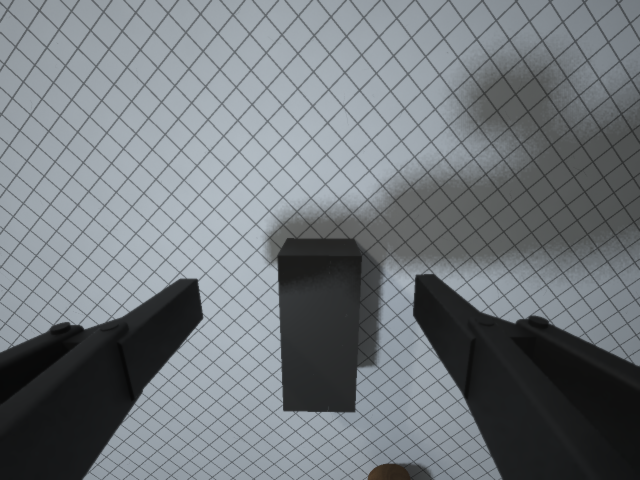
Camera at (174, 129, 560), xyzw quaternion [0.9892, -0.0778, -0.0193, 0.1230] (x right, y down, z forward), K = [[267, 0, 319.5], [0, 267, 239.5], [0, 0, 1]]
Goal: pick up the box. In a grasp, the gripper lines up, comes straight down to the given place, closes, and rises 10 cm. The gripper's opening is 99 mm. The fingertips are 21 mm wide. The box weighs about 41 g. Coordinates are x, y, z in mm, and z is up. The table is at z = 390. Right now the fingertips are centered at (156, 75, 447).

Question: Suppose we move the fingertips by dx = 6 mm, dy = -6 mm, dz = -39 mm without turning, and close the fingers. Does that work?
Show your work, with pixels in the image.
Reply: Open fingertips: (242, 277) and (404, 274)
Their height above the table: 18 mm
Way in: clear.
The fingers overlap it by 20 mm from their tips.
Width at the pads: 44 mm
Once gripped, the pads press on it head-on.
Weight: about 41 g
Center of mass: (319, 322), 31 mm horizontally from the middle of where it's gripped
The pads can hold that.
Answer: Yes
